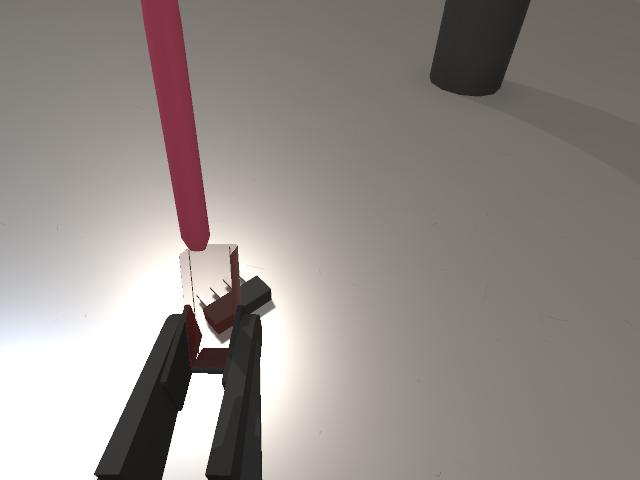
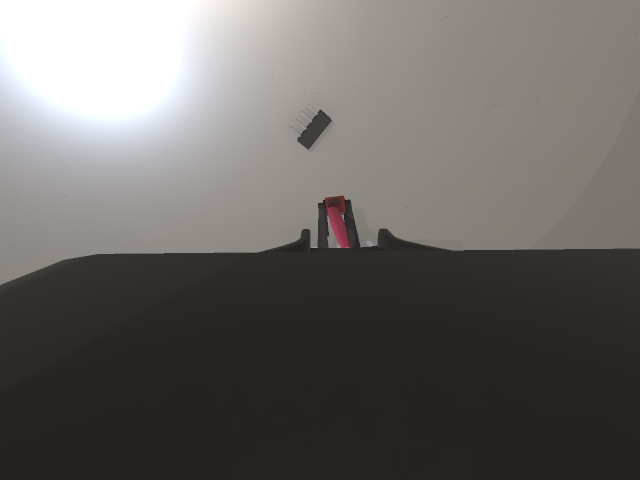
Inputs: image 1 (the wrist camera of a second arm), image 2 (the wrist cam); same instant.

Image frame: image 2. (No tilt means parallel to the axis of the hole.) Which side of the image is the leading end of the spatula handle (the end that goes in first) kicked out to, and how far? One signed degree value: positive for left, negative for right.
2.5°
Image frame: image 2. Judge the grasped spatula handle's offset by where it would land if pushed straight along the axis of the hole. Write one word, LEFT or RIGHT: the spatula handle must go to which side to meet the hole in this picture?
RIGHT
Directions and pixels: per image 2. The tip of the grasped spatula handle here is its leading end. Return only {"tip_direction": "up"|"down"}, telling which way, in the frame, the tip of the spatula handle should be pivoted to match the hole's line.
{"tip_direction": "down"}
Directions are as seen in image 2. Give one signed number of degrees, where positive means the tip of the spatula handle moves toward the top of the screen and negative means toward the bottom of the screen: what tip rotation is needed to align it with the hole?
-12.6
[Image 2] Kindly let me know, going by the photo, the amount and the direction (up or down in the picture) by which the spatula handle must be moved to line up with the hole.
Up, 3.9 mm
